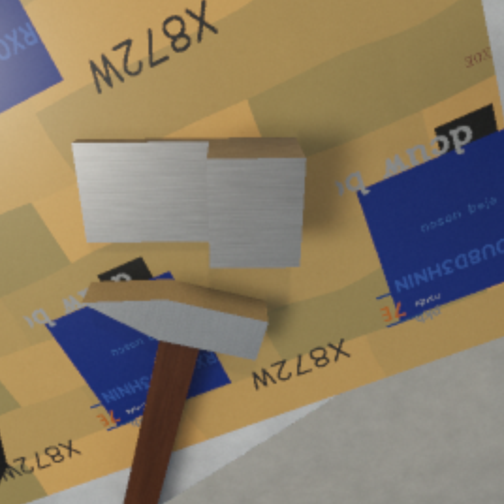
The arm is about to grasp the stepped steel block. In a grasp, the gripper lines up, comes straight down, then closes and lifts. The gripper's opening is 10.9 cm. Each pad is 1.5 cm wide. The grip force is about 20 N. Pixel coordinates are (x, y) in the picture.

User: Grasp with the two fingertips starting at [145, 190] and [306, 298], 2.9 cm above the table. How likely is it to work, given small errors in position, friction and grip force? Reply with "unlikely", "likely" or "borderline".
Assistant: unlikely
